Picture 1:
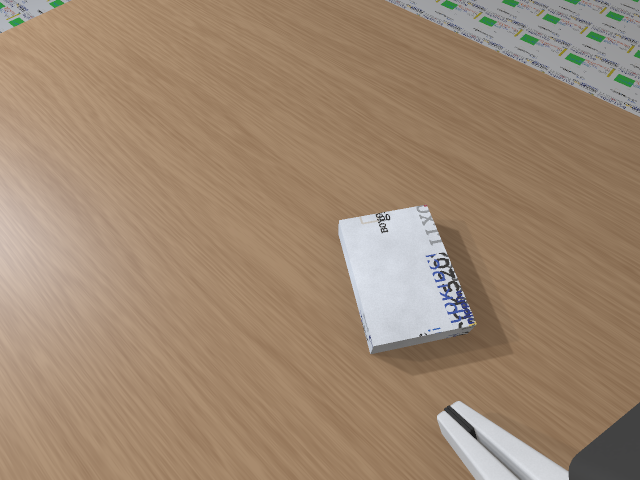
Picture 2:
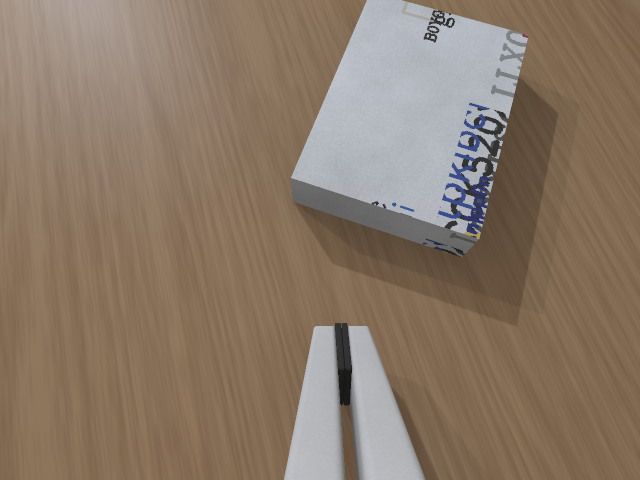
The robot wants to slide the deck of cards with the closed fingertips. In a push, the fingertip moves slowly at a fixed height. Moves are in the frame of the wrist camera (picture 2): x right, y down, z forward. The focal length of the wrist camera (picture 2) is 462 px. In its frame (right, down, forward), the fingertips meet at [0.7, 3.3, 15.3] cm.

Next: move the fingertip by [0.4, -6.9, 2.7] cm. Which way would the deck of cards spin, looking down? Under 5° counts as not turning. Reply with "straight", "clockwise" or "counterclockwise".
clockwise

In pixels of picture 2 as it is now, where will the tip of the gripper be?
[348, 147]

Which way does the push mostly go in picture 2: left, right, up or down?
up

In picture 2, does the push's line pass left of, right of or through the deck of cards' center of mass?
Left of it

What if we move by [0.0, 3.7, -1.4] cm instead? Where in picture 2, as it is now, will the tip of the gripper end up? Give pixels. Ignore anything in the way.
[342, 473]

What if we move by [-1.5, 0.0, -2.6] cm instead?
[291, 360]
